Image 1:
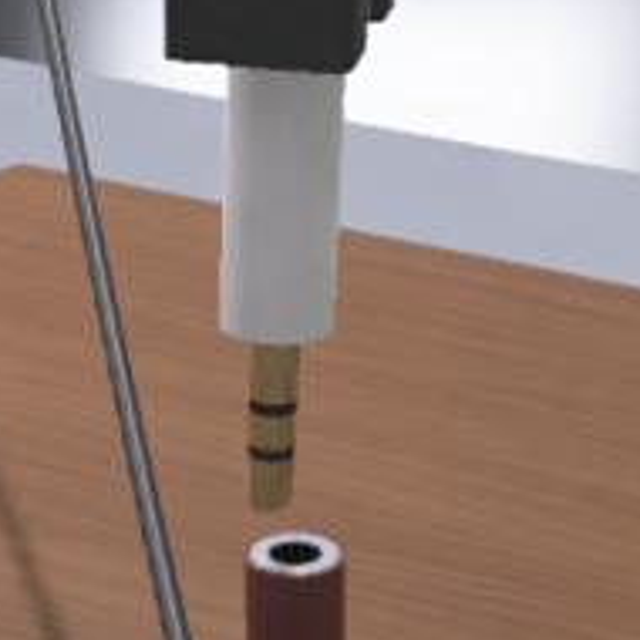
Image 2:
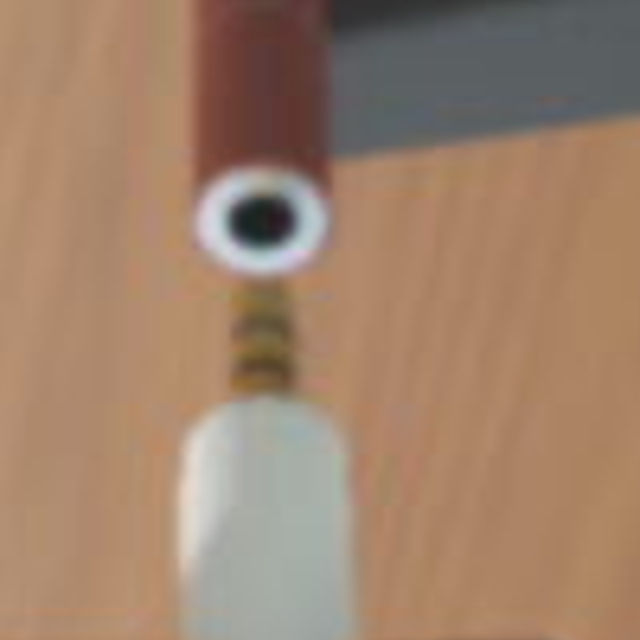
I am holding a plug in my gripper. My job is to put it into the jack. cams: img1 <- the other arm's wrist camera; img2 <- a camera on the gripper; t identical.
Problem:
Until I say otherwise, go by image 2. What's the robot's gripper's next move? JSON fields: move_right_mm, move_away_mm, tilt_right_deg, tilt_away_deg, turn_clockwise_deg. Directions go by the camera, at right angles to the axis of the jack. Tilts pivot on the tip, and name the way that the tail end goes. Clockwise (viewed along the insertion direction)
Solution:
{"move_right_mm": 0.0, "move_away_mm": -1.9, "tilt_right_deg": 0, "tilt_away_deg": 3, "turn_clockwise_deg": 0}

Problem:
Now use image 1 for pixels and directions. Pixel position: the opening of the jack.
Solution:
[294, 553]

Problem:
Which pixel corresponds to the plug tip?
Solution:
[268, 504]

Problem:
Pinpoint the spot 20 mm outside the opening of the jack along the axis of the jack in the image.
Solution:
[293, 297]

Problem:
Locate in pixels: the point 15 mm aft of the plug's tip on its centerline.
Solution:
[276, 311]

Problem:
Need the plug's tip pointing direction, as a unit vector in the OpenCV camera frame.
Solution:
[-0.04, 0.87, 0.49]

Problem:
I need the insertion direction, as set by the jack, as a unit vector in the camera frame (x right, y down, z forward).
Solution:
[0.00, 0.88, 0.48]

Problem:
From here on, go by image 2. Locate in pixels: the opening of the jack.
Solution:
[262, 221]

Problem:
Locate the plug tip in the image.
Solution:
[262, 295]

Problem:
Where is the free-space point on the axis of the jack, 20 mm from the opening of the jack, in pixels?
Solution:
[266, 470]

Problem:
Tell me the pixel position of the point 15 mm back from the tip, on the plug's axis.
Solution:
[265, 474]

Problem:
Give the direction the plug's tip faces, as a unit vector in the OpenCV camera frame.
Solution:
[0.00, -0.59, 0.81]

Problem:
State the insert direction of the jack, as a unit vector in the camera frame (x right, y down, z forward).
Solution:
[0.00, -0.63, 0.78]

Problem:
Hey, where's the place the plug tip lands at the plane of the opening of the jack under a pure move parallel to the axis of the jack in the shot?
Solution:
[261, 250]

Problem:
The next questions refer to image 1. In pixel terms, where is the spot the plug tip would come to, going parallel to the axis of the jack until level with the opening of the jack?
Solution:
[269, 551]
